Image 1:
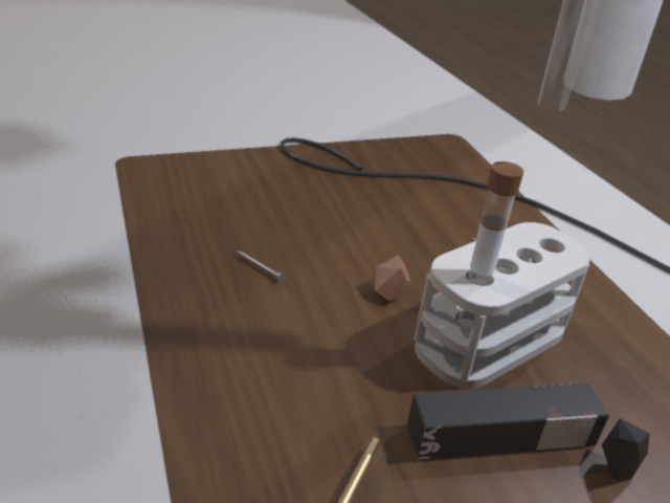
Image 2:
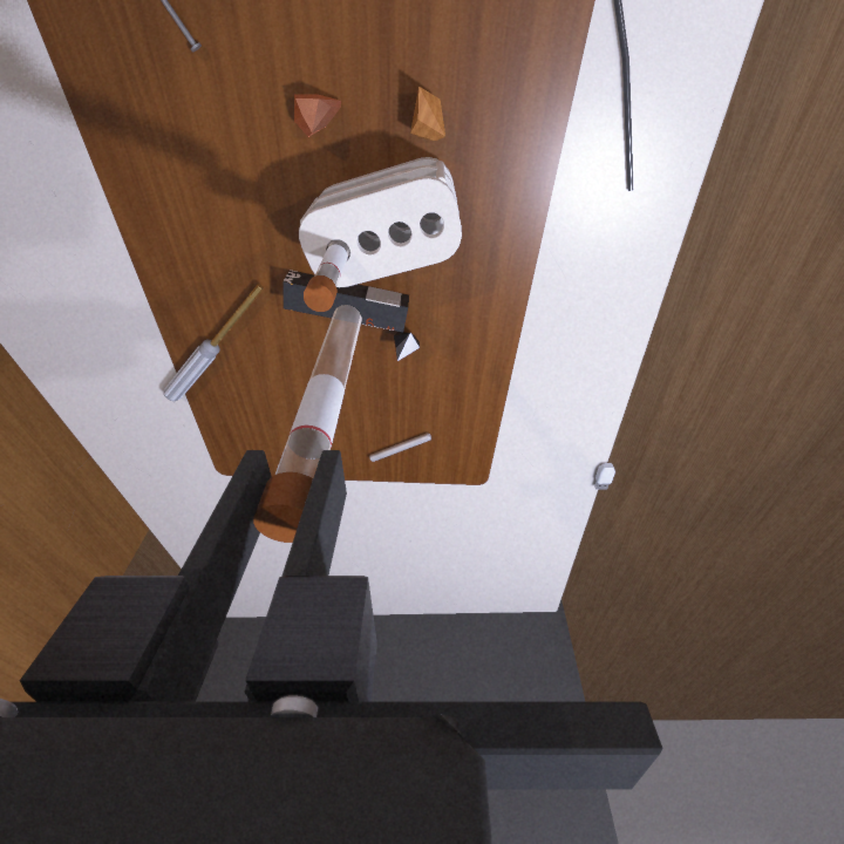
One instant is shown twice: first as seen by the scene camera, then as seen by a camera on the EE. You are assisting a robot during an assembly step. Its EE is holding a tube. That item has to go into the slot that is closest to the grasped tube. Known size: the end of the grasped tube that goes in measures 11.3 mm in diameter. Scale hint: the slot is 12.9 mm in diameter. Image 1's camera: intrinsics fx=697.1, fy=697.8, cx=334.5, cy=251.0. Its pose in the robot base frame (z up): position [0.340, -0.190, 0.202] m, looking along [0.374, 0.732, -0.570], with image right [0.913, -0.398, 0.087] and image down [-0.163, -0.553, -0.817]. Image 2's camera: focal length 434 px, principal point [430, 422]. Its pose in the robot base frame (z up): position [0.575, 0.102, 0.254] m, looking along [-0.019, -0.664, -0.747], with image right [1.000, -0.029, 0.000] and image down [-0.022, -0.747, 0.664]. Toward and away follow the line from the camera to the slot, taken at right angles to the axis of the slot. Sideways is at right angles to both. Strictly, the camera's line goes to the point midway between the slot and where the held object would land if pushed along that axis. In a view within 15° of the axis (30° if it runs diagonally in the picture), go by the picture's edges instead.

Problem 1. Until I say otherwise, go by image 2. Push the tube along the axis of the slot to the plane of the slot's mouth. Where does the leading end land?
[369, 244]
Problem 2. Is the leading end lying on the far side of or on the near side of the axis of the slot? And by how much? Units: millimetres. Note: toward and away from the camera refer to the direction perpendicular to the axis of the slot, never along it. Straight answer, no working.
0.5 mm to the far side
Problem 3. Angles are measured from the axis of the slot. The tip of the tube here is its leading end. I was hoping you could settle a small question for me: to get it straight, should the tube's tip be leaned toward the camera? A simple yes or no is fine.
Yes
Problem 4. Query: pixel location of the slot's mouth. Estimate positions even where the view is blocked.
[368, 243]
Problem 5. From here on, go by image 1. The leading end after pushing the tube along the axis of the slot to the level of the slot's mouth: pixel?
[506, 266]
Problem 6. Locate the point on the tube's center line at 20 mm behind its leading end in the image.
[564, 58]
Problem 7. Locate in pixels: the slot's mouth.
[505, 265]
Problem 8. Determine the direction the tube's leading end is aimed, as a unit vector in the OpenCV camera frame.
[-0.08, 0.84, 0.53]
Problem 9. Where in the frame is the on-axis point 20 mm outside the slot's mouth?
[515, 231]
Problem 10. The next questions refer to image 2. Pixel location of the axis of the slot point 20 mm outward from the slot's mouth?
[364, 257]
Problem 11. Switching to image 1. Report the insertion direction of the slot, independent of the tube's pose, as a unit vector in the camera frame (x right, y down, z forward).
[-0.09, 0.82, 0.57]
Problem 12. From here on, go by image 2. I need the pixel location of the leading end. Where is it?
[347, 317]
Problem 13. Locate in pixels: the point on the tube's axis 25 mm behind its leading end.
[338, 348]
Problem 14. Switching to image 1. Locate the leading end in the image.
[551, 106]
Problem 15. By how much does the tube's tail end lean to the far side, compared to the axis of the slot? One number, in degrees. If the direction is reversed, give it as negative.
2
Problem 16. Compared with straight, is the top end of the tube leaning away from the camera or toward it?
Away
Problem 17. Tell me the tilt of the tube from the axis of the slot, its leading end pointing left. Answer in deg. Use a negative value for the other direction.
-1
